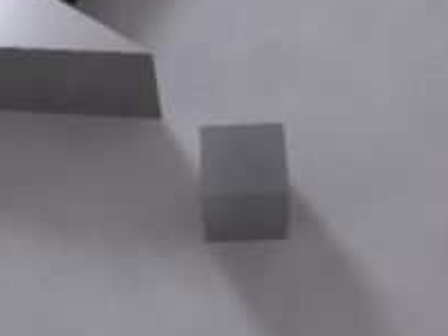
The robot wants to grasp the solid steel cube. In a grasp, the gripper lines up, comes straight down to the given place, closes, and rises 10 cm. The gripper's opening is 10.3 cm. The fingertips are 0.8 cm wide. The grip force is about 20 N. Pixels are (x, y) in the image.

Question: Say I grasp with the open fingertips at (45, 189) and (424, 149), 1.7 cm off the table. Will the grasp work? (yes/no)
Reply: yes
